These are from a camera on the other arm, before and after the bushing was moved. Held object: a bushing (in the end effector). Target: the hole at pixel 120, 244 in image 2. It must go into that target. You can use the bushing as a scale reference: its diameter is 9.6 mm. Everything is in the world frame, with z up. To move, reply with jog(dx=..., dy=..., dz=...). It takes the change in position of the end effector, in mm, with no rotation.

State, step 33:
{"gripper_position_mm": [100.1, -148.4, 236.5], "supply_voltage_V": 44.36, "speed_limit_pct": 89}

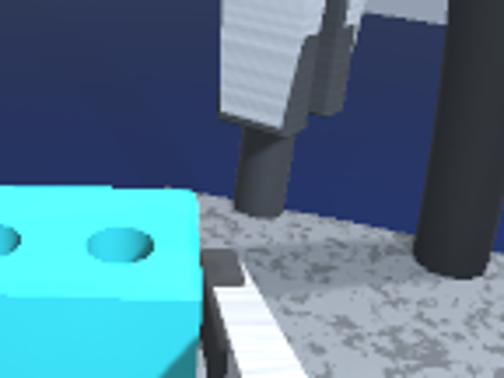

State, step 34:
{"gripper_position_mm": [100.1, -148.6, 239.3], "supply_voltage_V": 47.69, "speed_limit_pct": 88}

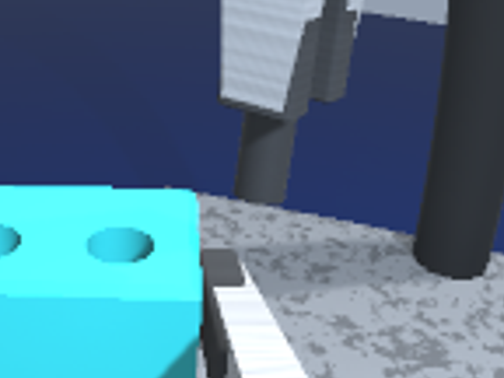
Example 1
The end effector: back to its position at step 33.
jog(dx=0.0, dy=0.2, dz=-2.8)

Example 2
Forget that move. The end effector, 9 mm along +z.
jog(dx=0.0, dy=0.0, dz=9.0)
